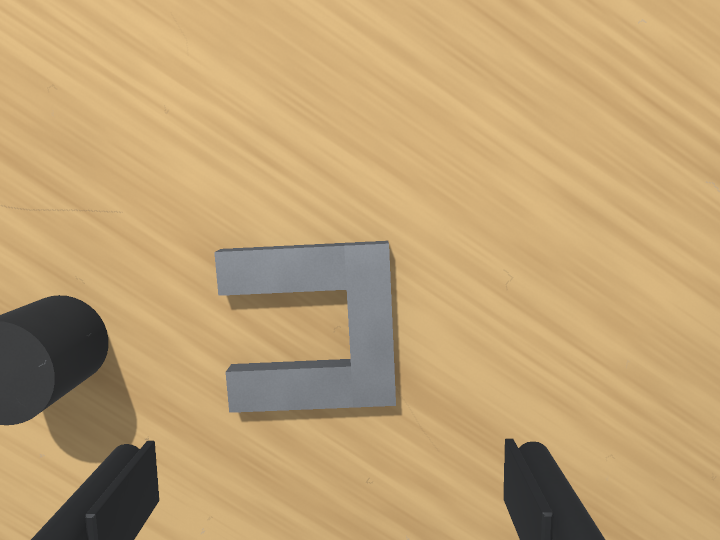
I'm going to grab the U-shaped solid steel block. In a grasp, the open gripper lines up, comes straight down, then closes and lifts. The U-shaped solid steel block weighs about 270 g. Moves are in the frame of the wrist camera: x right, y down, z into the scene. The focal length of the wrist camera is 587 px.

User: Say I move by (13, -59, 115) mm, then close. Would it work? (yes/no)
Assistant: no

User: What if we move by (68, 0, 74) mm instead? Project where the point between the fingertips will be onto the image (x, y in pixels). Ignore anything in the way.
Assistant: (536, 397)

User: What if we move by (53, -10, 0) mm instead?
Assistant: (567, 423)
